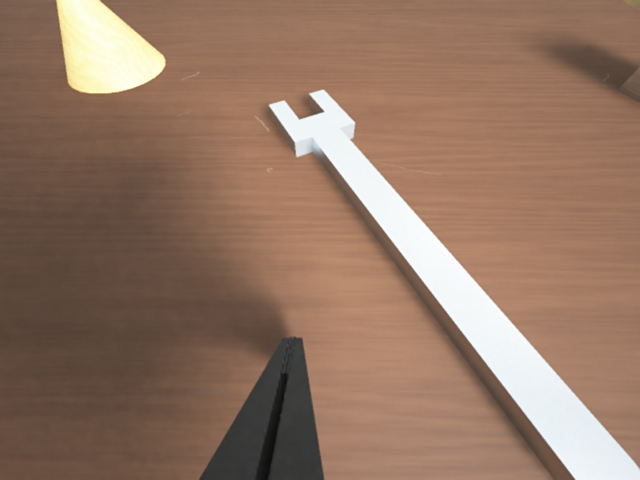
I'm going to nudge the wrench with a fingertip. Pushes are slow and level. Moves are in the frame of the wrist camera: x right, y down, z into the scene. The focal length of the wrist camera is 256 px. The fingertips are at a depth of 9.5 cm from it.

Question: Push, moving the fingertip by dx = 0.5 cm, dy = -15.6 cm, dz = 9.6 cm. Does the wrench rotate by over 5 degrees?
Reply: Yes

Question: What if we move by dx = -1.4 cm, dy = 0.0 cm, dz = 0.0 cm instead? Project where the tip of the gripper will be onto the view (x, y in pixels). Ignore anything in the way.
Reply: [256, 353]

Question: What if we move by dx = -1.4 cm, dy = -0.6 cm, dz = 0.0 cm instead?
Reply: [254, 338]
